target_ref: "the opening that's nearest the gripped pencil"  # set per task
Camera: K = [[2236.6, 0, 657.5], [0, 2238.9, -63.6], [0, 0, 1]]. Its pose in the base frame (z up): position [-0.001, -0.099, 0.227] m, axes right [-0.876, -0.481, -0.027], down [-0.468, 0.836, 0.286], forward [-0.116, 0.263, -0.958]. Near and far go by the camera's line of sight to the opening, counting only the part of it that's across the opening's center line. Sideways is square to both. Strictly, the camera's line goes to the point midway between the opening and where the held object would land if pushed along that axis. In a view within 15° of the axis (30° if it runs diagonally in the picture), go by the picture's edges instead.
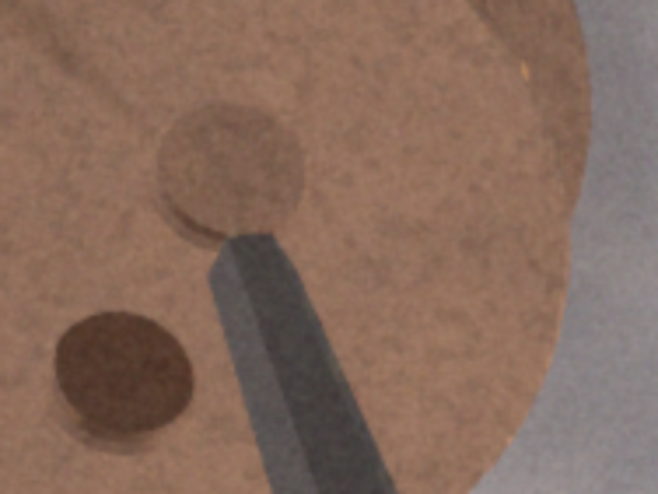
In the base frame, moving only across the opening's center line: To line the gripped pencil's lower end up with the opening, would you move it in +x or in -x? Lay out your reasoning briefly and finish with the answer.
Move right ≈ -2.8 mm, along [-1.00, -0.01, 0.00]
Move away from the camera ≈ -1.1 mm, along [-0.01, 1.00, 0.00]
x: -2.8 × -1.0 + -1.1 × -0.01 = 2.8 mm
Answer: +x
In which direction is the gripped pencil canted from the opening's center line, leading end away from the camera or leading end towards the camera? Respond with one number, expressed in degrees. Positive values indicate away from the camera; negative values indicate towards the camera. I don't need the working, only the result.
+17
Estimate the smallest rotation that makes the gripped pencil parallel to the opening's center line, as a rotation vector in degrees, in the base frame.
[-17, 10, 0]
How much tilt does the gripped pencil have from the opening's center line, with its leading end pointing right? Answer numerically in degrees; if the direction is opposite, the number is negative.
-10
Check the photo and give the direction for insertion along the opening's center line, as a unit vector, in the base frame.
[0.00, 0.00, -1.00]
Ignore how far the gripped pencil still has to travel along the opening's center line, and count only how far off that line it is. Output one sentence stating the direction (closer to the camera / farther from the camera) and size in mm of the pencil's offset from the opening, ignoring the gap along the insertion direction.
The pencil is 1.1 mm farther from the camera.
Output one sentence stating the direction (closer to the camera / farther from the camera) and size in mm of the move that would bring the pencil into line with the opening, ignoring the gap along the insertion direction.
Move it 1.1 mm closer to the camera.
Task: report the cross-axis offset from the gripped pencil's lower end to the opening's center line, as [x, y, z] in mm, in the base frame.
[2.8, -1.0, 0.0]
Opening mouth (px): x=228, y=177
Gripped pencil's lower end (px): x=235, y=230
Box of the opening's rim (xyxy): [153, 106, 303, 245]
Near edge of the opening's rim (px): x=260, y=115
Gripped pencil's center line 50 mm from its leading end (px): x=302, y=407
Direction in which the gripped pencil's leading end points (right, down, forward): [-0.27, -0.11, 0.96]
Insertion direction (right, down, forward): [0.03, -0.29, 0.96]
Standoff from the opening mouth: 6.8 mm
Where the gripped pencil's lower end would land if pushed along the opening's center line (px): x=251, y=200
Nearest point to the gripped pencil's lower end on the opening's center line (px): x=212, y=207
